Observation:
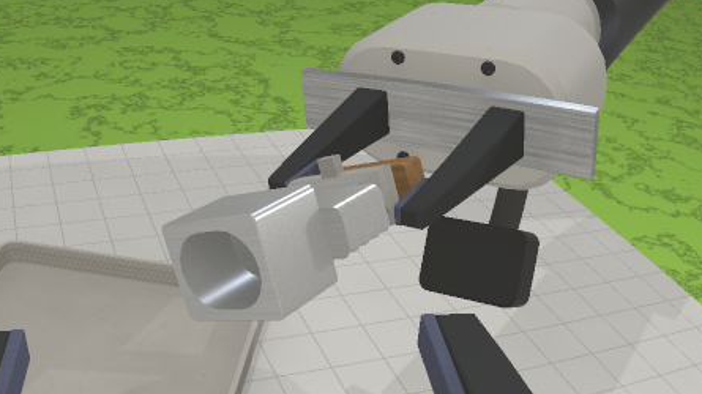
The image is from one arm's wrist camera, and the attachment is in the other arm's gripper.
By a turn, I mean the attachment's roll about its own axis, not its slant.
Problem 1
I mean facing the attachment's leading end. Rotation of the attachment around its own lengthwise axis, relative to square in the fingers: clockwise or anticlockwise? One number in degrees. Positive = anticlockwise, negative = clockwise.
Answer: +18
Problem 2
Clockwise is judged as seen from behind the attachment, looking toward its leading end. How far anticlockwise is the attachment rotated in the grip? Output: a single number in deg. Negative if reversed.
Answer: -18
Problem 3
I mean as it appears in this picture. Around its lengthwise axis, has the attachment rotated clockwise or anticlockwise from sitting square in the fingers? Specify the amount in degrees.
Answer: Anticlockwise, 18 degrees
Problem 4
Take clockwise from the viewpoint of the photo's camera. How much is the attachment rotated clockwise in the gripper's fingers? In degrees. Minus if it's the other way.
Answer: -18
